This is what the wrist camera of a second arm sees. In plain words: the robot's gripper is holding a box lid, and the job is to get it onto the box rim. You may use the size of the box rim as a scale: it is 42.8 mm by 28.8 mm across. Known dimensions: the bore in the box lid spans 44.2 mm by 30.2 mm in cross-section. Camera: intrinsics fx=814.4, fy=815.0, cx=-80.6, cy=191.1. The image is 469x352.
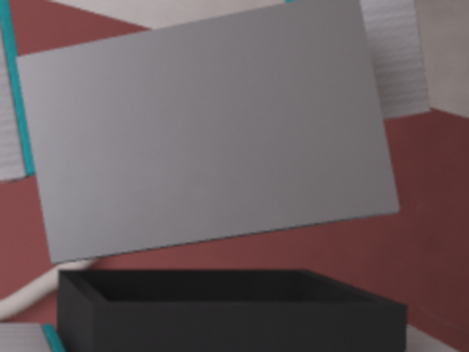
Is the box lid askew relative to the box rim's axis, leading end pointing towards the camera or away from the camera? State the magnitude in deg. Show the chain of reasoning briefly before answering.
If it were straight, the box lid would be seen about 83° from end-on
It's seen about 86° from end-on
Its tail end leans 86 - 83 = 3° away from the camera, so its leading end points towards the camera
Answer: Towards, 3°

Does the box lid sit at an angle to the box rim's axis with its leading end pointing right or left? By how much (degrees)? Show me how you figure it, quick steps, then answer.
Leading end at [202, 235]
30 mm back along its center line: [169, 52]
If it were straight, that would be at [207, 46]
The difference has a component of 38.1 px left
At about 6.58 px/mm, that's 38.1 / 6.58 = 5.8 mm
Its tail end leans asin(5.8 / 30) = 11° that way, so its leading end points right
Answer: Right, 11°

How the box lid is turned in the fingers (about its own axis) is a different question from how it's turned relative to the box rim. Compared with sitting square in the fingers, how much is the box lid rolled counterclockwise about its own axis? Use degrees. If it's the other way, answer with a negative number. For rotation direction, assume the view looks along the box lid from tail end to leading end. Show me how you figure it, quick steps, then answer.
Across its leading end, its midline runs from [55, 257] to [359, 210]
Square in the fingers, that would run from [61, 259] to [337, 211]
So it's rolled about 18° clockwise
Answer: -18

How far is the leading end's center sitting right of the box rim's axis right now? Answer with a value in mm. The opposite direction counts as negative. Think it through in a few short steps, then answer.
Leading end at [202, 235], box rim at [212, 285]
Gap along the axis ≈ 7.0 mm
Pushed straight on, it lands at [201, 278]
Its miss has a component of 11.4 px left
Scale that way ≈ 6.74 px/mm
Offset = 11.4 / 6.74 = 1.7 mm
Answer: -1.7

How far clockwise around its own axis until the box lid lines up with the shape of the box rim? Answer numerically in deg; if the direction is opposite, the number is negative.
-11

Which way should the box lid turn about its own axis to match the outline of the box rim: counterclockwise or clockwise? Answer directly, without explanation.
Counterclockwise

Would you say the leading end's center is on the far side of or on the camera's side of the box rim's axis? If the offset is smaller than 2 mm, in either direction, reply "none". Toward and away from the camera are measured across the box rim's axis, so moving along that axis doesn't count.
Far side
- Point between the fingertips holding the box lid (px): [185, 152]
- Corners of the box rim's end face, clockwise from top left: [57, 269], [307, 269], [408, 305], [93, 305]
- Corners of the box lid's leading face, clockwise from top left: [58, 251], [328, 209], [400, 212], [51, 265]
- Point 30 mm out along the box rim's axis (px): [217, 88]
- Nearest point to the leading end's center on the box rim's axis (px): [213, 240]
